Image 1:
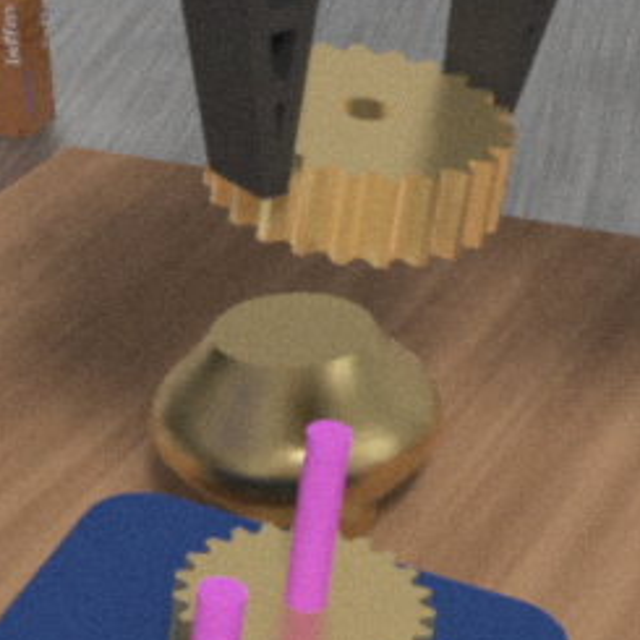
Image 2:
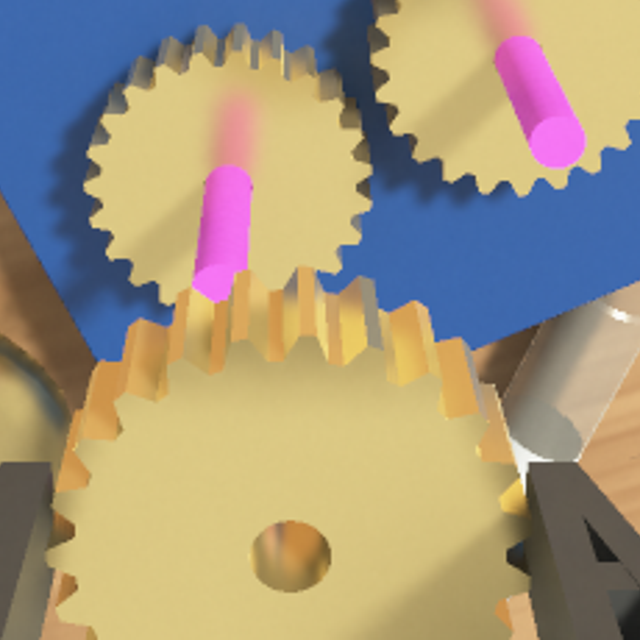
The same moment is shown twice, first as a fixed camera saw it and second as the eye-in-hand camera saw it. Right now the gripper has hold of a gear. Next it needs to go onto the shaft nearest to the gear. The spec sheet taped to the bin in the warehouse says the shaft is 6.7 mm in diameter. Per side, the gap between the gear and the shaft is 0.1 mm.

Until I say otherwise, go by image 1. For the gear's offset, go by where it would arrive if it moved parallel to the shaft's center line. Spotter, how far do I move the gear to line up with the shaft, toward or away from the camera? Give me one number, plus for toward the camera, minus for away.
-9.8 mm
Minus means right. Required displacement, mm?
-1.7 mm
